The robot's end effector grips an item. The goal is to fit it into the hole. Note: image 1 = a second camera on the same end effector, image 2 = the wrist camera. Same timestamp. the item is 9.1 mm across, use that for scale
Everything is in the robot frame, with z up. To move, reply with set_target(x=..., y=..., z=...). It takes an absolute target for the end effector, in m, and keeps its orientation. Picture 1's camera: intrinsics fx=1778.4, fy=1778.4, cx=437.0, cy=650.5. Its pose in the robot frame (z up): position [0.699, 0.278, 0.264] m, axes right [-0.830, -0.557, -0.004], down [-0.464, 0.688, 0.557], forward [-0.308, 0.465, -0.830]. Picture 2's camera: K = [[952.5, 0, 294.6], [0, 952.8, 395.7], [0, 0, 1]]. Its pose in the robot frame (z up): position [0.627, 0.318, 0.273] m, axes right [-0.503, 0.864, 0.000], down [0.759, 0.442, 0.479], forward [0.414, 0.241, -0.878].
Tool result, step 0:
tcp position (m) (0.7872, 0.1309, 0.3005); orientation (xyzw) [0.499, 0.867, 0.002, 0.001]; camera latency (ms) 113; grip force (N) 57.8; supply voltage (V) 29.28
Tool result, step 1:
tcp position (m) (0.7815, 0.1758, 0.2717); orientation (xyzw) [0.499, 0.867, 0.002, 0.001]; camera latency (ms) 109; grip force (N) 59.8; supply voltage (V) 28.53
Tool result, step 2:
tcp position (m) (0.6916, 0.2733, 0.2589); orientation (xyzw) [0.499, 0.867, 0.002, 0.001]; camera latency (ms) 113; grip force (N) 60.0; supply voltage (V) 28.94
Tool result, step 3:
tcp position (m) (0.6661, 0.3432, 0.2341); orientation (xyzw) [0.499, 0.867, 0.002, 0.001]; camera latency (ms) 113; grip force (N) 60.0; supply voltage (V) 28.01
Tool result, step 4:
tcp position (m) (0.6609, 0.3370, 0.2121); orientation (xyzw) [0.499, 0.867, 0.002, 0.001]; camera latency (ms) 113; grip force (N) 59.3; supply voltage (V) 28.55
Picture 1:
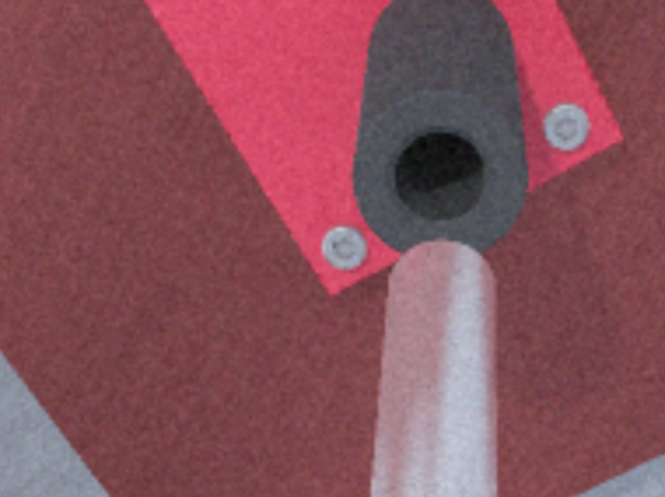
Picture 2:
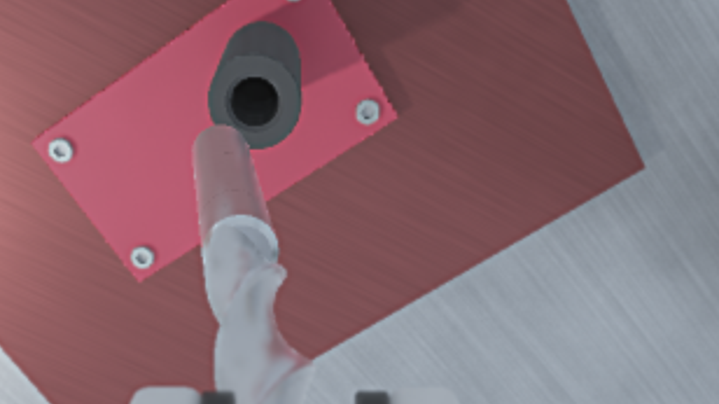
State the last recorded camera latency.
113 ms
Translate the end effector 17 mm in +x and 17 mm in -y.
set_target(x=0.6779, y=0.3200, z=0.2121)
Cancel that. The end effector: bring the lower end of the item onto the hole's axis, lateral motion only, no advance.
set_target(x=0.6589, y=0.3405, z=0.2121)
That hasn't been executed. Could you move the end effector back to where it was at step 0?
set_target(x=0.7872, y=0.1309, z=0.3005)
